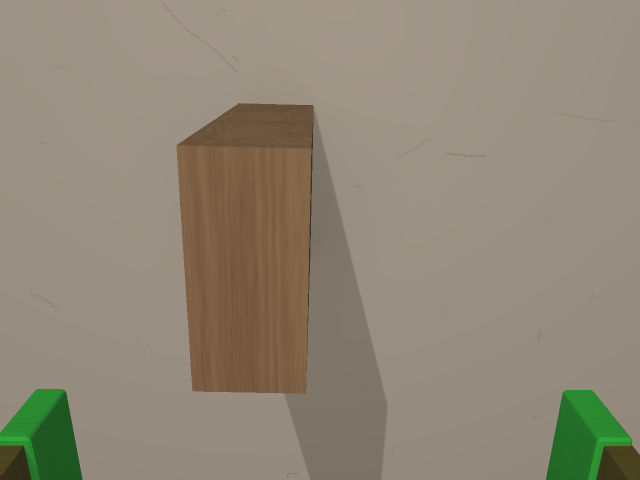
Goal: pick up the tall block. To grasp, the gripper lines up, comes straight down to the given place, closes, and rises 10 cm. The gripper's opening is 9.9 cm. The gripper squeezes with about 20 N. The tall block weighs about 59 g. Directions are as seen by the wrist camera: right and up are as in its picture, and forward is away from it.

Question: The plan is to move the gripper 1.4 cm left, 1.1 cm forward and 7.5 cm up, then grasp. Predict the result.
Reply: It's held firmly, and lifts cleanly.

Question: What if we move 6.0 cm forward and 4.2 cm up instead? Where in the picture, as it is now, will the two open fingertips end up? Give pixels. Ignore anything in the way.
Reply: (162, 236) and (470, 237)

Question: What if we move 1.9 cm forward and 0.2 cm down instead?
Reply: (112, 418) and (518, 419)
